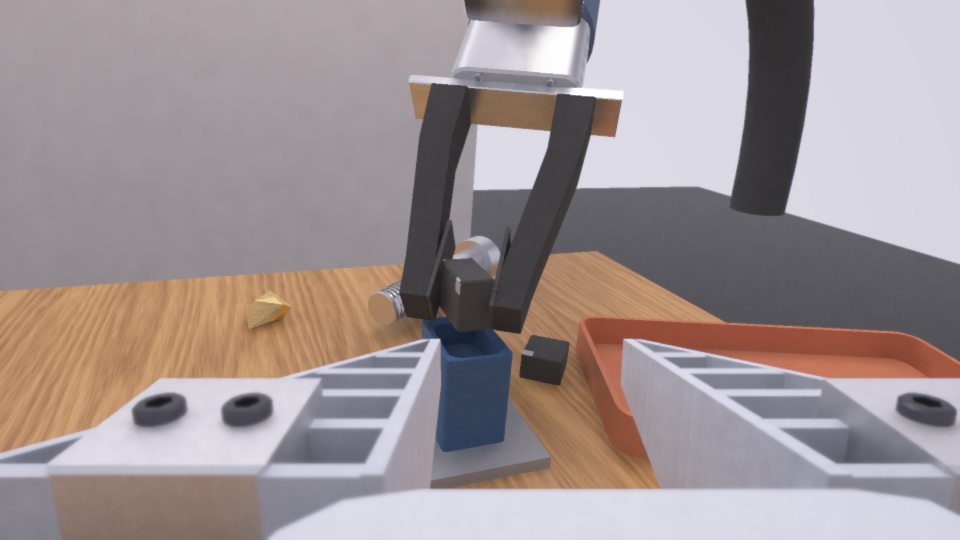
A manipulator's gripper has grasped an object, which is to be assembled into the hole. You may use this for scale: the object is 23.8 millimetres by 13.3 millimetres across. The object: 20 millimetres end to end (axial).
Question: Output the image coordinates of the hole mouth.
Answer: (465, 335)
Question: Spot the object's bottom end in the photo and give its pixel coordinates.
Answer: (464, 317)
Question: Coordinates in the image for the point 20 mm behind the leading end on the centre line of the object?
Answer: (467, 268)
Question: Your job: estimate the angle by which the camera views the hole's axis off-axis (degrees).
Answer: 63°
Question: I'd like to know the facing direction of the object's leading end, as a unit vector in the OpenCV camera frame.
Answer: [-0.06, 0.94, 0.35]
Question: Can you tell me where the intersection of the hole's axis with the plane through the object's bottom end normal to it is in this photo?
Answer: (466, 320)
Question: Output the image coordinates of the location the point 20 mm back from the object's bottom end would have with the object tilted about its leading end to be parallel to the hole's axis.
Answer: (467, 268)
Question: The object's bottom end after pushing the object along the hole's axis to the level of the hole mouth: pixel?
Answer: (463, 332)
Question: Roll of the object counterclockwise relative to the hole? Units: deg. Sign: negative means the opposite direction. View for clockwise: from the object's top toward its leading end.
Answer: 0
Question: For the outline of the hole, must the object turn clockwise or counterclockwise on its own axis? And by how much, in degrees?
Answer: 0°
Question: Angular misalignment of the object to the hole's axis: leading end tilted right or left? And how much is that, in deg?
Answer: 0°
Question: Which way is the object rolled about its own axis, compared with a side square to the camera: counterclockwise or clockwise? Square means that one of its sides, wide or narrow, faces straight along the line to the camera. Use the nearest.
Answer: counterclockwise
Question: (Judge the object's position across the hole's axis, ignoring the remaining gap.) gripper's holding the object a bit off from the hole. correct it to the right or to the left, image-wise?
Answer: to the right
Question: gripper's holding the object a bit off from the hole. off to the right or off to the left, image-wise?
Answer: to the left
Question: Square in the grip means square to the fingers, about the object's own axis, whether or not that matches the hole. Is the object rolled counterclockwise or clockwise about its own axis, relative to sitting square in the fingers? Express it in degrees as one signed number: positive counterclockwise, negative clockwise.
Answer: 31
